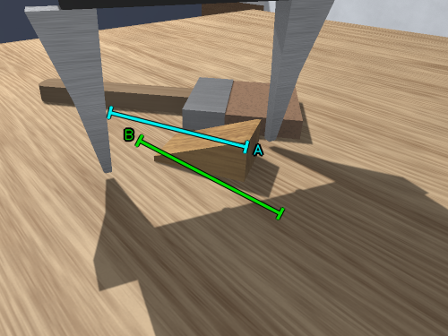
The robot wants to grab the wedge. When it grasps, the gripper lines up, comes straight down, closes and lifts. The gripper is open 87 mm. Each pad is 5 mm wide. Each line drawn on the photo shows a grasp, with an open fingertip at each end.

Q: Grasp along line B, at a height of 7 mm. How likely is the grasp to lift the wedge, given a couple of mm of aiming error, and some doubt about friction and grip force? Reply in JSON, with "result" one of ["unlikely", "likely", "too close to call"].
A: {"result": "unlikely"}
